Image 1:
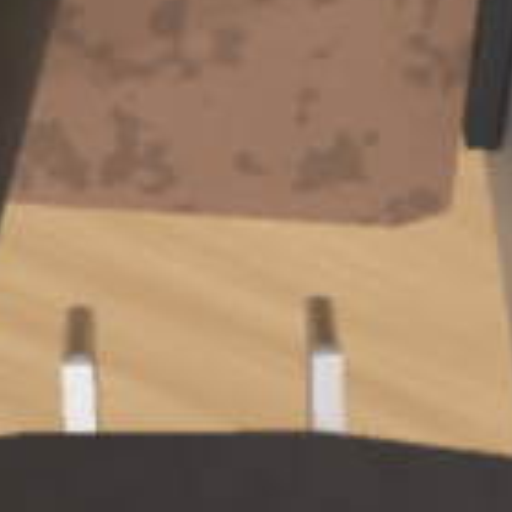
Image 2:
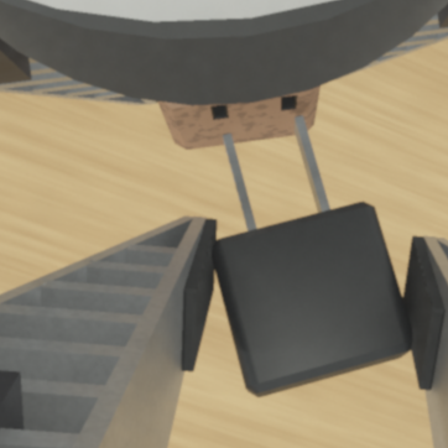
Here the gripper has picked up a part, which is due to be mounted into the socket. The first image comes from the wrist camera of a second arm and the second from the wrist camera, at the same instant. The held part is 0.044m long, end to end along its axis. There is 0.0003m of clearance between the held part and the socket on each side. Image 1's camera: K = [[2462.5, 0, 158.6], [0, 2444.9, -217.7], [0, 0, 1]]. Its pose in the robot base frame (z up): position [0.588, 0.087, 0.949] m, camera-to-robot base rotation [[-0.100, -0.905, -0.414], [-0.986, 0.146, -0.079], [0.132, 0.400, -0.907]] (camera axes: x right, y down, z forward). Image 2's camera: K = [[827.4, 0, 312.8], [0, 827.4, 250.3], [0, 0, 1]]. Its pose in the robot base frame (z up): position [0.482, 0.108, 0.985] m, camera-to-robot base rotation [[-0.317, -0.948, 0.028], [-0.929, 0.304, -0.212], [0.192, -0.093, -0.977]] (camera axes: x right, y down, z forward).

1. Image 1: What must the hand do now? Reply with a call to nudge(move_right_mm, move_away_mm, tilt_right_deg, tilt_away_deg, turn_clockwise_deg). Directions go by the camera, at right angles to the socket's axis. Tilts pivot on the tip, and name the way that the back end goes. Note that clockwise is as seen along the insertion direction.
nudge(-1.1, 5.8, -7, 4, 0)
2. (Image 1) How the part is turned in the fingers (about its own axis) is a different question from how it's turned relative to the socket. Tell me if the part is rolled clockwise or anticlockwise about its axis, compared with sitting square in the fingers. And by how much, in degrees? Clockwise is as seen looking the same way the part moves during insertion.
1.1 degrees anticlockwise
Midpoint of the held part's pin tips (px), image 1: (200,325)
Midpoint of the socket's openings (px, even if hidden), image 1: (194,166)
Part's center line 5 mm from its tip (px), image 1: (204,411)
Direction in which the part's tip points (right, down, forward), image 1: [-0.04, -0.97, -0.25]
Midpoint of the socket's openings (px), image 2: (254,107)
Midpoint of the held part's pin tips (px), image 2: (262,130)
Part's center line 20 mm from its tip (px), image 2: (293,237)
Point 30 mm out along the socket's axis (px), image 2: (278,268)
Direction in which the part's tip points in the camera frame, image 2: [-0.27, -0.94, 0.21]
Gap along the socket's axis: 6.2 mm
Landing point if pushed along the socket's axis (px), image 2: (257,96)
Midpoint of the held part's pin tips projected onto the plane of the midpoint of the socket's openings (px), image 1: (210,219)
